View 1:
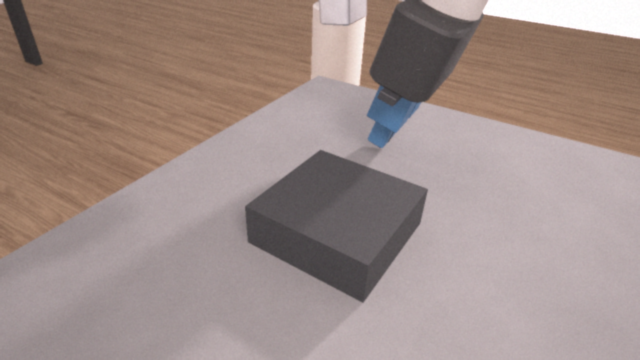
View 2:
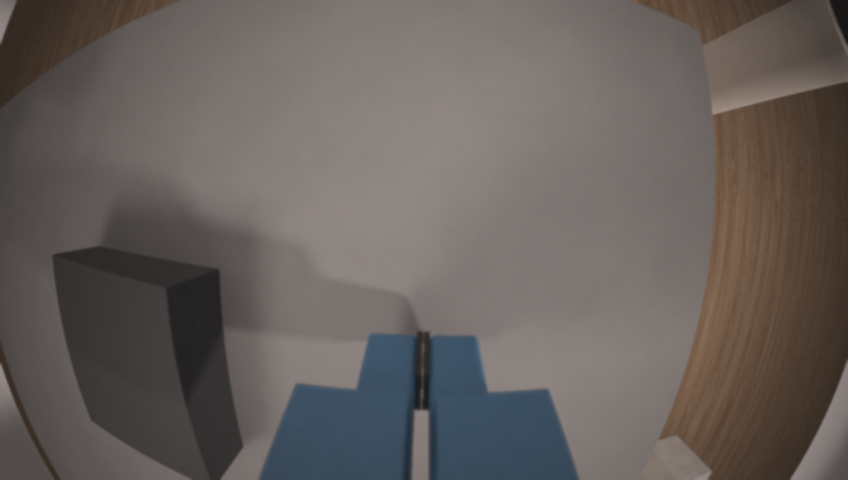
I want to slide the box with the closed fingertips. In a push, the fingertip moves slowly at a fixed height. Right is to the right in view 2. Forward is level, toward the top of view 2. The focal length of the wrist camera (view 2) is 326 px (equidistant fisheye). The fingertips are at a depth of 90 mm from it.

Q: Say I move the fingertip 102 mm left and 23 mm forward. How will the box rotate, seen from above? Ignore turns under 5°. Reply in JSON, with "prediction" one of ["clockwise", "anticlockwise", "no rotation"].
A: {"prediction": "anticlockwise"}

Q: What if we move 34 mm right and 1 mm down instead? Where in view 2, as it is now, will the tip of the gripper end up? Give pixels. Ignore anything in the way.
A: (536, 344)

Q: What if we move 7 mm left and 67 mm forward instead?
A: (398, 110)
